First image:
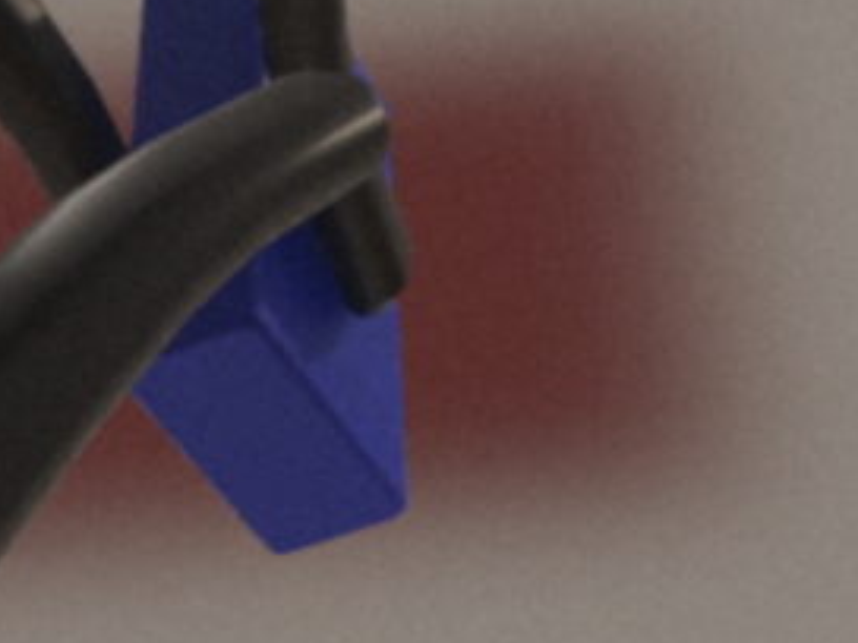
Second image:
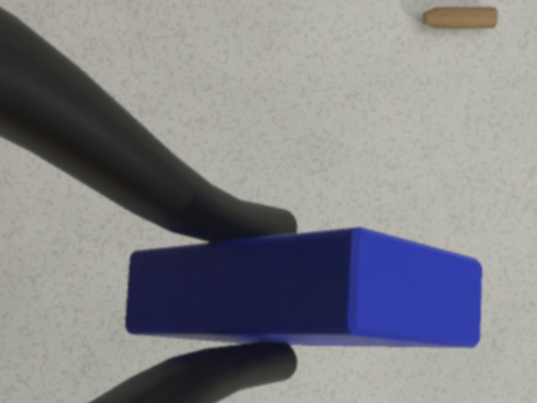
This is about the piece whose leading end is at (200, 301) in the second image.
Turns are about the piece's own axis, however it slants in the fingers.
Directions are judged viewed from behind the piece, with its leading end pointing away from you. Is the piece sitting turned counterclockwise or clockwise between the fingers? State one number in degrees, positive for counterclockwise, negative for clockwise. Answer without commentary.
-6

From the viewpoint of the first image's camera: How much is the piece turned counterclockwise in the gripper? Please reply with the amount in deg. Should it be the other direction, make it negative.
+6
